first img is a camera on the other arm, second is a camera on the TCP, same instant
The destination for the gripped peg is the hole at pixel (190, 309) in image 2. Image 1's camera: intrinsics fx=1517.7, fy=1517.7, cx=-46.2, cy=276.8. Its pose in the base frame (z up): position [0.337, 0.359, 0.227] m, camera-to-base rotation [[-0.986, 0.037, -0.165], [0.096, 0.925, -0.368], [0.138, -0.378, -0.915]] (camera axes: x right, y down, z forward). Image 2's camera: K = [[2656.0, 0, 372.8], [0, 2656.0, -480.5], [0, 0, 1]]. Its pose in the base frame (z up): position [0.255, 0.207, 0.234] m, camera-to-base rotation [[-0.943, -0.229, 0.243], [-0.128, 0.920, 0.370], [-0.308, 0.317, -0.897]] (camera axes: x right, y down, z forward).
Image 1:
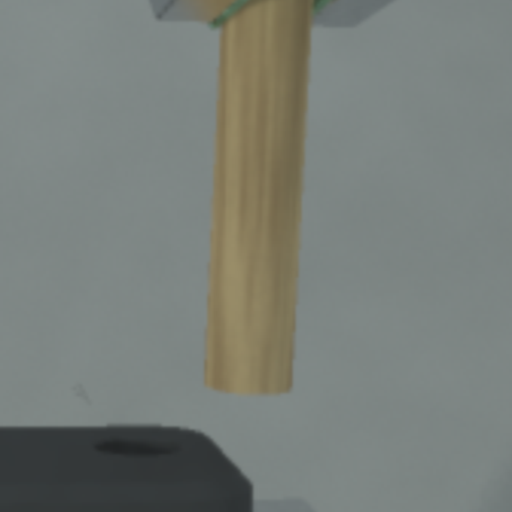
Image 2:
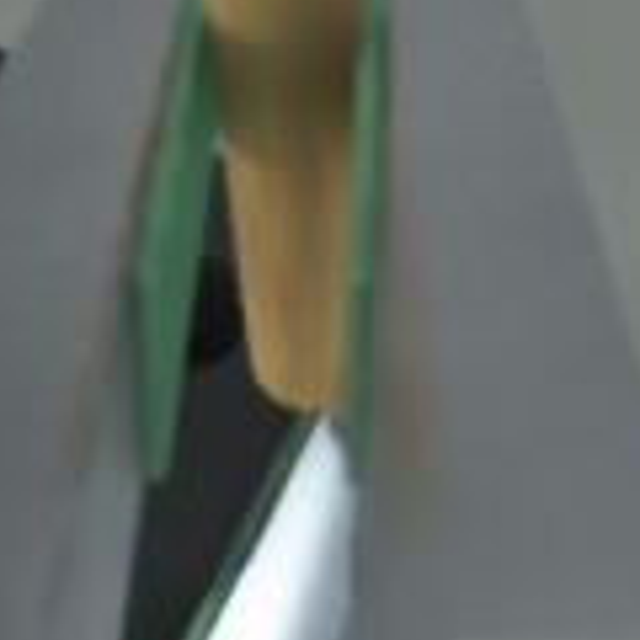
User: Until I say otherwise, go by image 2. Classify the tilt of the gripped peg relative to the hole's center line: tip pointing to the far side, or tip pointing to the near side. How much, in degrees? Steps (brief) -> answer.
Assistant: If it were straight, the gripped peg would be seen about 25° from end-on
It's seen about 21° from end-on
Its back end leans 25 - 21 = 4° to the near side, so its tip points to the far side
Answer: 4° to the far side
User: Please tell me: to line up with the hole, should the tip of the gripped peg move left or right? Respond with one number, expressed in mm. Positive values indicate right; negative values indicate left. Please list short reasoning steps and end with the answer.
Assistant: Tip at [312, 348], hole at [190, 309]
Gap along the axis ≈ 5.7 mm
Pushed straight in, it lands at [315, 386]
Its miss has a component of 115.6 px right
Scale that way ≈ 15.11 px/mm
Offset = 115.6 / 15.11 = 7.7 mm
Answer: -7.7
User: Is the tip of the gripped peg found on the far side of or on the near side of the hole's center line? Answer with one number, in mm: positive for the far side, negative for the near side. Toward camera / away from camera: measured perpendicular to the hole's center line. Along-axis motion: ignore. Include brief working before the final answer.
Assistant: Image 2: tip at [312, 348], hole at [190, 309]
Image 1: tip at [247, 385], hole at [137, 445]
Let g be the gap along the axis, d the offset away from image 2's camera, and s the offset to the right in image 2
s ≈ 7.6 mm
In image 2 it looks -3.7 mm out along the axis: 0.44 g + 0.9 d - 0.04 s = -3.7
In image 1 it looks 5.7 mm out along the axis: 0.98 g + 0.14 d + 0.14 s = 5.7
Solving: g = 5.7 mm, d = -6.5 mm
Answer: -6.5
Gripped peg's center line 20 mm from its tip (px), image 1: [258, 168]
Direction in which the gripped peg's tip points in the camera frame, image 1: [-0.02, 0.99, 0.14]
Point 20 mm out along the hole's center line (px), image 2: [169, 163]
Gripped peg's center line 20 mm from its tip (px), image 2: [302, 218]
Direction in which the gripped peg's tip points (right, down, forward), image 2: [0.01, 0.62, 0.78]
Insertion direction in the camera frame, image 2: [0.01, 0.67, 0.74]
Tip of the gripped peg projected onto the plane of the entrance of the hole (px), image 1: [247, 446]
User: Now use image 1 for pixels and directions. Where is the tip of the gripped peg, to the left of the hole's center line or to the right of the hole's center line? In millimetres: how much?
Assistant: 10.0 mm right
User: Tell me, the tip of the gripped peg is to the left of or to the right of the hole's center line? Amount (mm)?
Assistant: 10.0 mm right
